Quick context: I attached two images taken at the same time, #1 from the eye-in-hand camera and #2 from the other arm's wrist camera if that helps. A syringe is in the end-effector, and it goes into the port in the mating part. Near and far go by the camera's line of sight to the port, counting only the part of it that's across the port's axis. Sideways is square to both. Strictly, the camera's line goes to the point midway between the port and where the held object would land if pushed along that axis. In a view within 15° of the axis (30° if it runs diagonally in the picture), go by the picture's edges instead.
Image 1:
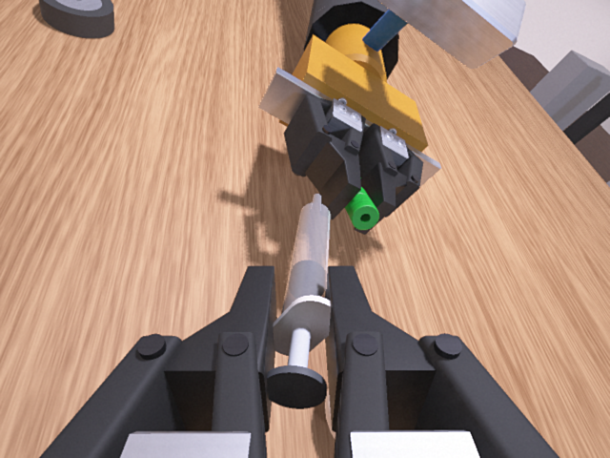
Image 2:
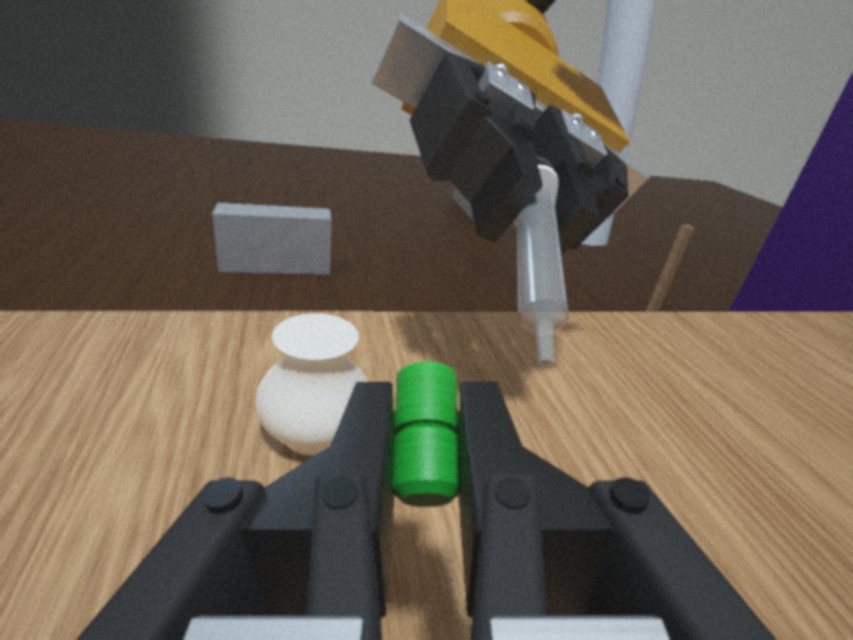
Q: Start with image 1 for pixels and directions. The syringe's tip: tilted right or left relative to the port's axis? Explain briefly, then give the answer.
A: Tip at (317, 197)
50 mm back along its center line: (306, 285)
If it were straight, that would be at (342, 273)
The difference has a component of 38.0 px left
At about 3.68 px/mm, that's 38.0 / 3.68 = 10.3 mm
Its back end leans asin(10.3 / 50) = 12° that way, so its tip points right
Answer: Right

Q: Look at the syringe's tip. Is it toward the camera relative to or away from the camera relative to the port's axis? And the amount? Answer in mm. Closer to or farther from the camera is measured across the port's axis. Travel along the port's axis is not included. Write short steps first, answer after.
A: Image 1: tip at (317, 197), port at (365, 218)
Image 2: tip at (546, 364), port at (426, 375)
Let g be the gap along the axis, d the offset away from image 1's camera, and s the offset to the right in image 1
s ≈ -14.2 mm
In image 1 it looks -16.4 mm out along the axis: 0.53 g + 0.85 d + 0.08 s = -16.4
In image 2 it looks 2.2 mm out along the axis: 0.87 g - 0.29 d + 0.4 s = 2.2
Solving: g = 2.5 mm, d = -19.5 mm
Answer: Toward, 19.5 mm

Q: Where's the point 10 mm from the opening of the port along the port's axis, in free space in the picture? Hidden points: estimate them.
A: (371, 229)

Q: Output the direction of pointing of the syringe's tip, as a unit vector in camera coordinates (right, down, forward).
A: [0.09, -0.56, 0.82]

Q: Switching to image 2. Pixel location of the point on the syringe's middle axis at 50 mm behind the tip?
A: (536, 227)

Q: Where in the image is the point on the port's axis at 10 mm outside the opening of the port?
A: (426, 334)

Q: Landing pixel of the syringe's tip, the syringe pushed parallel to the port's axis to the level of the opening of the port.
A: (548, 375)

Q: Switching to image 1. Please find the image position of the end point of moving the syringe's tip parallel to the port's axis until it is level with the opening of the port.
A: (316, 194)

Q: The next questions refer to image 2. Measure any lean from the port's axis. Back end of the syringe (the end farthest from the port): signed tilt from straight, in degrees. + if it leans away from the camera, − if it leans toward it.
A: 10°
